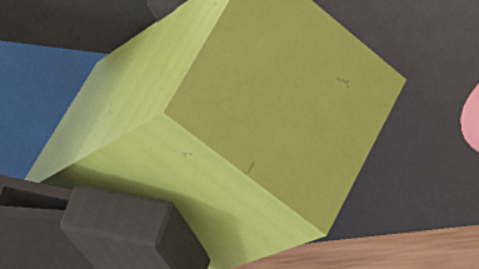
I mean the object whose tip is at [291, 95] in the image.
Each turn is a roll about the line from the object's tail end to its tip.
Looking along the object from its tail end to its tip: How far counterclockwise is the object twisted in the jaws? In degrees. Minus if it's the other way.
9.3
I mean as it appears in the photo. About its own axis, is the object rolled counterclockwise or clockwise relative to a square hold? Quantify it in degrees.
9.3 degrees clockwise
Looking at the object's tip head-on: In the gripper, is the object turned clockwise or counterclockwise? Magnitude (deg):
9.3 degrees clockwise
